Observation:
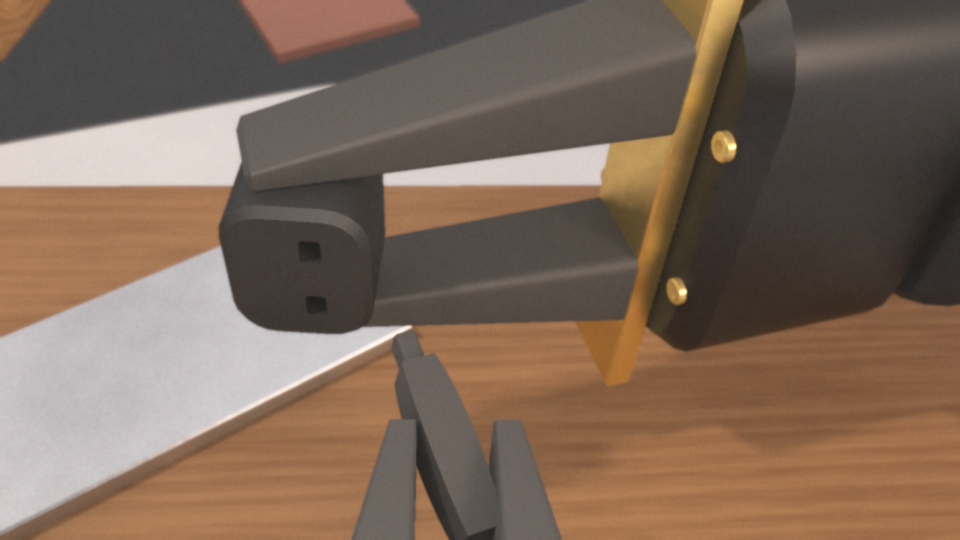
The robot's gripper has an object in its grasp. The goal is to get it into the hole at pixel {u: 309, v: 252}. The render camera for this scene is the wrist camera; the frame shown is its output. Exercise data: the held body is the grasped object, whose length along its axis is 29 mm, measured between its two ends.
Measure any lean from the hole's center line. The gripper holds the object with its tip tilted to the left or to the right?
The tip is tilted to the left.
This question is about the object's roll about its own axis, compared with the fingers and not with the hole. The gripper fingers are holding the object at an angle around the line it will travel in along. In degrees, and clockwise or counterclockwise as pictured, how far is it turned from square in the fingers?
10 degrees, clockwise
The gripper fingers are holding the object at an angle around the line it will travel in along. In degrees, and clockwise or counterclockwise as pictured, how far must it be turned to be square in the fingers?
10 degrees, counterclockwise
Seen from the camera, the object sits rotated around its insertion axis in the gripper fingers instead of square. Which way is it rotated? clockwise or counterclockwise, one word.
clockwise
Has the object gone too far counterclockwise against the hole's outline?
No
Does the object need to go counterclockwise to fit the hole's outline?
Yes
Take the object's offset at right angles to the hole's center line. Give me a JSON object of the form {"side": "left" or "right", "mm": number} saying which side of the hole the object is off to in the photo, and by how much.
{"side": "right", "mm": 15.3}
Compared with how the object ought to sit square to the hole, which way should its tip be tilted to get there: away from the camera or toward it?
Away from the camera
